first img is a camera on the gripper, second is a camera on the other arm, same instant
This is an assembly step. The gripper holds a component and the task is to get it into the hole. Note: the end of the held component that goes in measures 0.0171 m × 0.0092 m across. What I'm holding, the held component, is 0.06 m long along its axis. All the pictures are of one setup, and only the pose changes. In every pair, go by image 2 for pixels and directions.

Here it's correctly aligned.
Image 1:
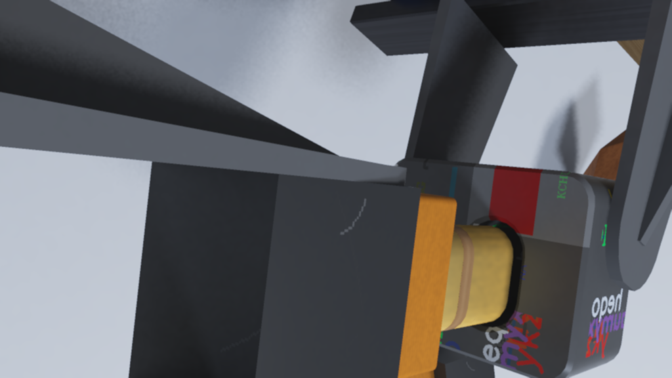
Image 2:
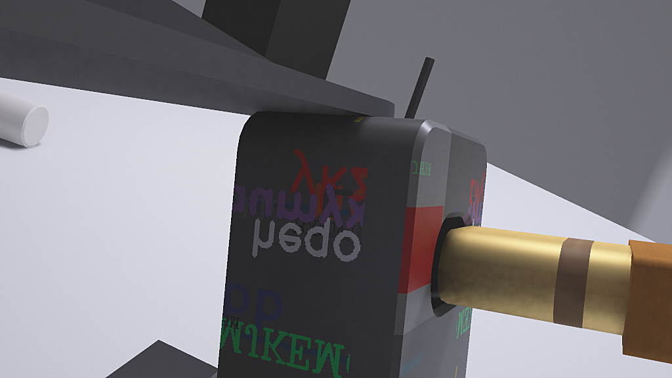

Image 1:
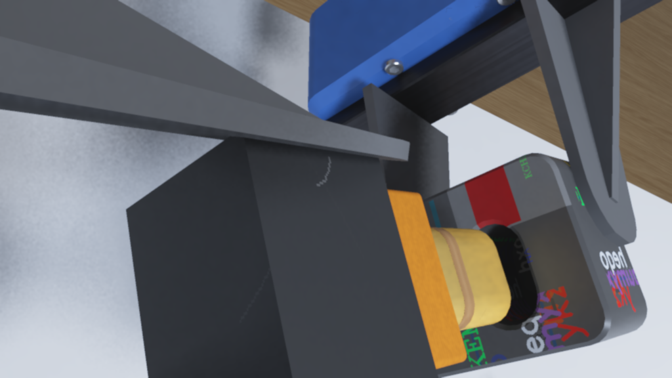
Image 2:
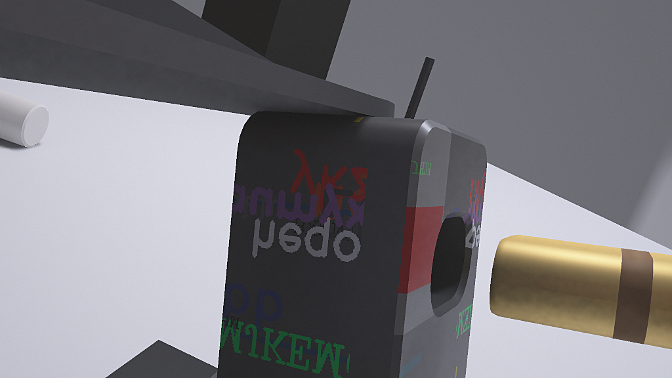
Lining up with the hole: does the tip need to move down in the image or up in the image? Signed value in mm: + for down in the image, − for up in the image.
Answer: -0.4
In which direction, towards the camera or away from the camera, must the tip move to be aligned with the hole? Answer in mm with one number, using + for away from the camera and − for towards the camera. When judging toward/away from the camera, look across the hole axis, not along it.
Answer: -0.1
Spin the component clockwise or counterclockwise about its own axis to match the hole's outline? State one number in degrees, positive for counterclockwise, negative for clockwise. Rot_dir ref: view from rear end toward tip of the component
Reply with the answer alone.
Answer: 0
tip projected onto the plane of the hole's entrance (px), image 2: [453, 264]
